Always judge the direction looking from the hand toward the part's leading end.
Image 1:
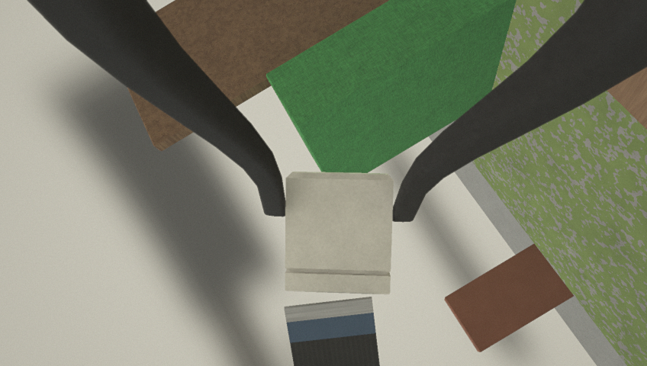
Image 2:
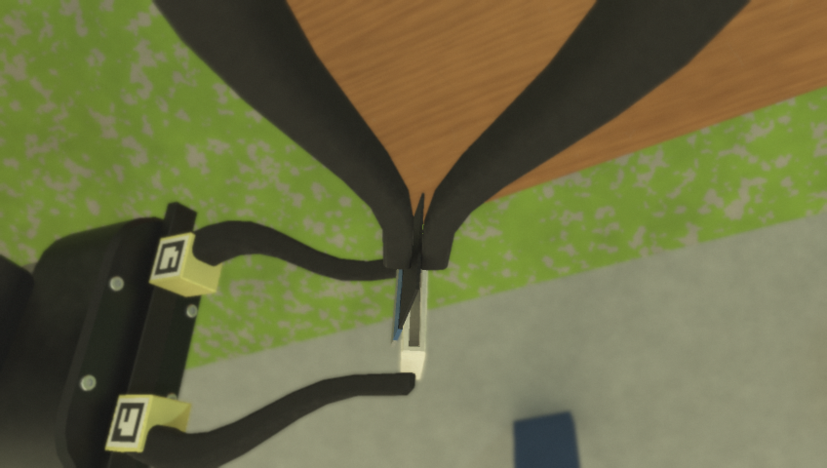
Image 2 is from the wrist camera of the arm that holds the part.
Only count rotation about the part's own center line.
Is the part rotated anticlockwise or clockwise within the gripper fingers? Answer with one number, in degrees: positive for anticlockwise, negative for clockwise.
-2
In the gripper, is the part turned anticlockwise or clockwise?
Clockwise
